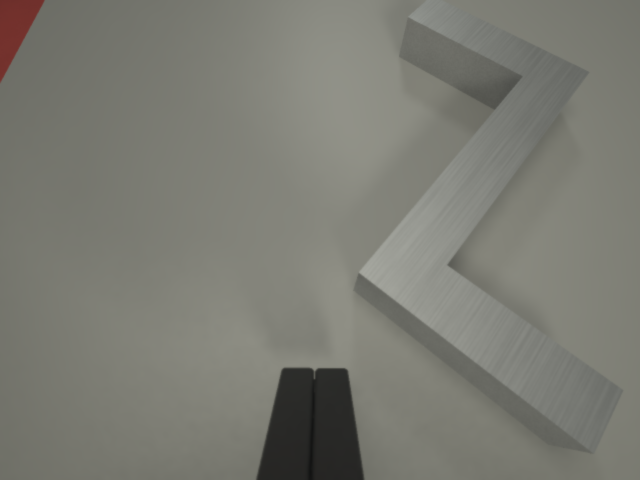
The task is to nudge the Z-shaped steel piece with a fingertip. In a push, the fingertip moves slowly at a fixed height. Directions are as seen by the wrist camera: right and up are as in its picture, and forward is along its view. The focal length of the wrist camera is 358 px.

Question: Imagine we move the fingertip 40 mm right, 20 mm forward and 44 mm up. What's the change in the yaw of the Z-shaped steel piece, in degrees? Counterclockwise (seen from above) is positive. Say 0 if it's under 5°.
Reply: 0

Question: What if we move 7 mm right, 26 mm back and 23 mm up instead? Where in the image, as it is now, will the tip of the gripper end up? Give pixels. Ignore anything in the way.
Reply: [338, 339]

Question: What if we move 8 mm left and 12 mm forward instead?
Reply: [294, 370]

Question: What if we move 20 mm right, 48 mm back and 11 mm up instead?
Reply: [396, 416]

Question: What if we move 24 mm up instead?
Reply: [313, 317]
